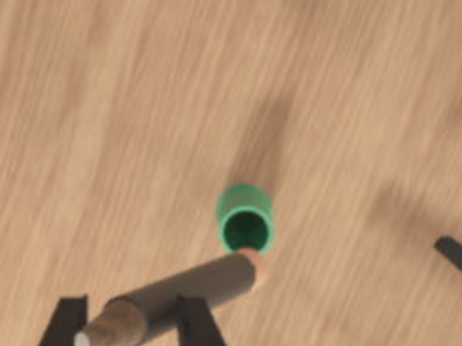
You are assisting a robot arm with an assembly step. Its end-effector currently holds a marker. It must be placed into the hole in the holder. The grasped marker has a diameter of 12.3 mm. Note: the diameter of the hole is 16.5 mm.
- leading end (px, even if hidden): [248, 268]
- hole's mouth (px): [246, 232]
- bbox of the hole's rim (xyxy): [223, 210, 269, 255]
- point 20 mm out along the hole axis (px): [247, 244]
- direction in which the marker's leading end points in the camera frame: [0.54, -0.21, 0.82]

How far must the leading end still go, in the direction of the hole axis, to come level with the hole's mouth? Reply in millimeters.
Can't tell exactly from nearly end-on: roughly 22 to 49 mm. A side view would help.
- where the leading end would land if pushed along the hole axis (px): [245, 237]

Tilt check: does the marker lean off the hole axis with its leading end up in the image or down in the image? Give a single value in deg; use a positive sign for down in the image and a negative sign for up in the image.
2

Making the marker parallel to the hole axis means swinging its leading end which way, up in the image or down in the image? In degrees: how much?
2° up

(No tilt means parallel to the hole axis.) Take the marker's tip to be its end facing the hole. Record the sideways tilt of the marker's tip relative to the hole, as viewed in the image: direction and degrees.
Right, 25°

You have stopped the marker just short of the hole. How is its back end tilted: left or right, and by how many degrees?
Left, 25°
